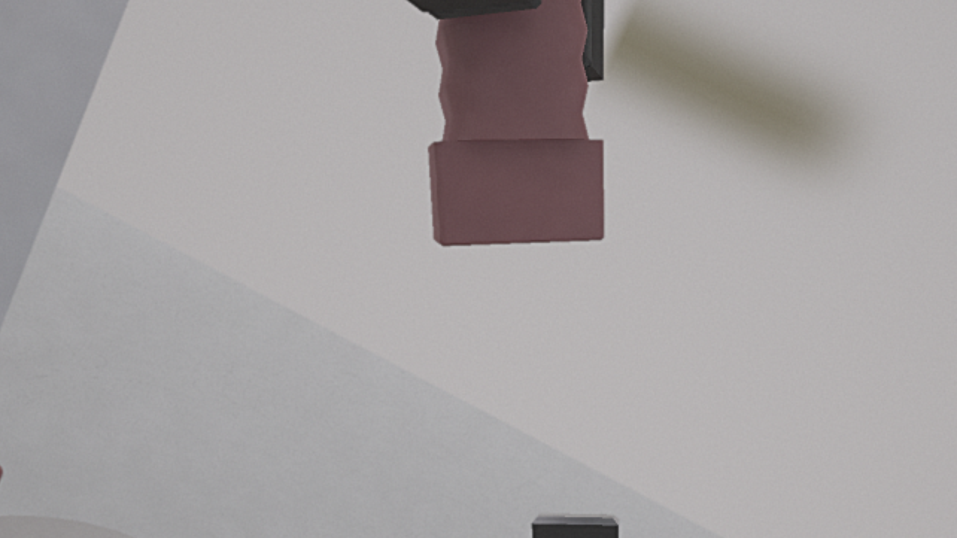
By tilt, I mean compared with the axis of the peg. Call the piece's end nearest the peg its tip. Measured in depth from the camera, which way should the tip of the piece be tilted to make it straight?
Toward the camera
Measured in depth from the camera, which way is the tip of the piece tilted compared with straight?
Away from the camera
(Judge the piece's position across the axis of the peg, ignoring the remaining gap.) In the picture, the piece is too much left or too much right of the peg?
Too much left
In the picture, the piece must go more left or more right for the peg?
More right
